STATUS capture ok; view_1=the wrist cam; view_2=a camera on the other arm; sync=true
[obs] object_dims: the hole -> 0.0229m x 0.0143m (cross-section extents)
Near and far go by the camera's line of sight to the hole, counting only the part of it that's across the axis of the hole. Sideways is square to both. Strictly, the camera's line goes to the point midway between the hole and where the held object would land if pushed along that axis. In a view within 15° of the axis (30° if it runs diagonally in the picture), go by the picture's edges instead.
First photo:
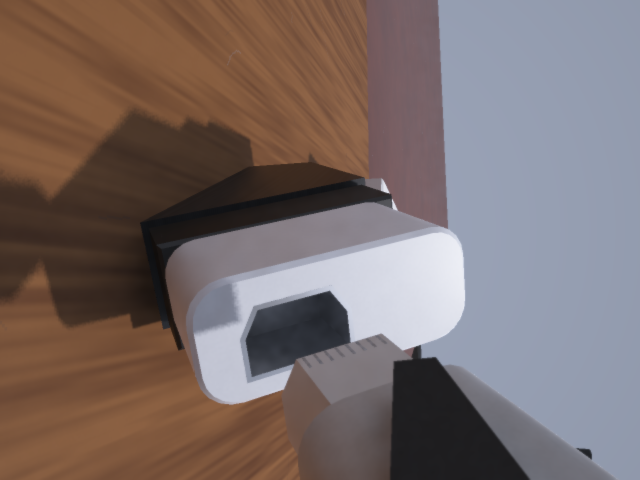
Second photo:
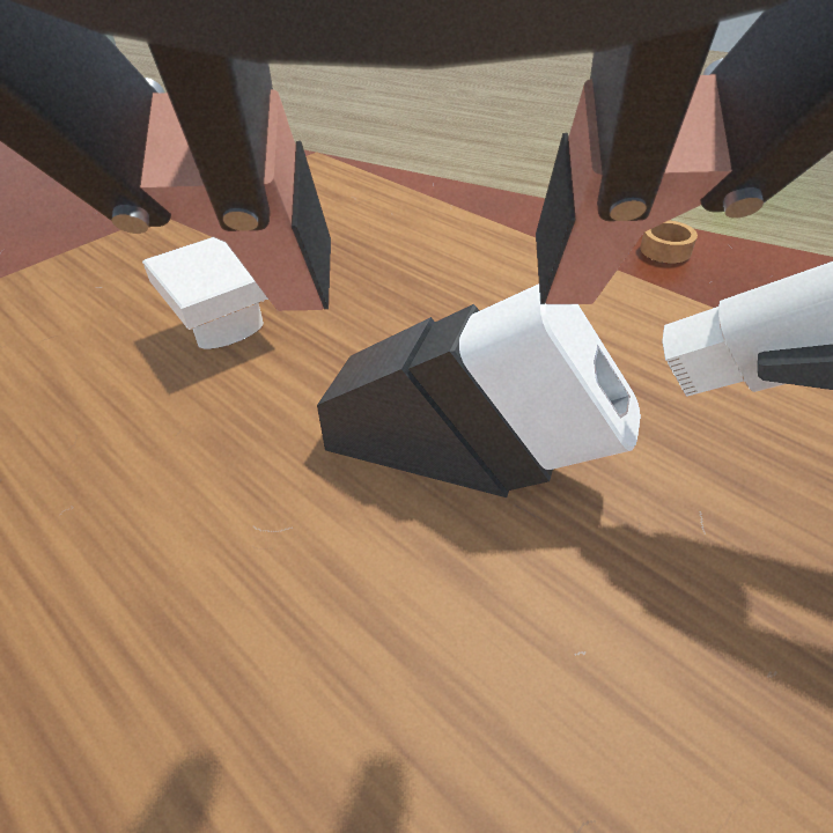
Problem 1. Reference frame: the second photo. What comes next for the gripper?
It's lined up and straight, so guide it straight in.
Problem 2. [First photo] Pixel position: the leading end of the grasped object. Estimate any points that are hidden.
(343, 381)
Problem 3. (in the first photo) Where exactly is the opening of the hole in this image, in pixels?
(298, 331)
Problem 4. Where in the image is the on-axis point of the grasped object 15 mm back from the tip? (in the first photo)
(385, 428)
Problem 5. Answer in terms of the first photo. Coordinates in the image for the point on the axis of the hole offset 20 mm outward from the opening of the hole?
(337, 374)
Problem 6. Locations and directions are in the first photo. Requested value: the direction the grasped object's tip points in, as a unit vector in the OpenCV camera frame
[-0.37, -0.21, 0.91]
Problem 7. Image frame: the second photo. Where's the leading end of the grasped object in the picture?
(677, 364)
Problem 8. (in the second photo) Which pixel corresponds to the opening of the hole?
(611, 385)
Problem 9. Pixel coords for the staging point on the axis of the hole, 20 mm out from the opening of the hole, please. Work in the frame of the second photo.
(668, 367)
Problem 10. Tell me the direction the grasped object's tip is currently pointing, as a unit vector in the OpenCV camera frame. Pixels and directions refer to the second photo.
[-0.74, 0.25, 0.63]
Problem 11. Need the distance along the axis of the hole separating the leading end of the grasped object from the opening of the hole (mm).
23 mm
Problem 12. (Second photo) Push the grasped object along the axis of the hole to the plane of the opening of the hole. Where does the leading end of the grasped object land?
(611, 385)
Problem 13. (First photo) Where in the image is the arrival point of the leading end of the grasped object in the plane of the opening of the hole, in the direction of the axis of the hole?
(298, 331)
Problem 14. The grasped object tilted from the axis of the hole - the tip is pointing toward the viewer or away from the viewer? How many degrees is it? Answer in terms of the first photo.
away, 0.5 degrees
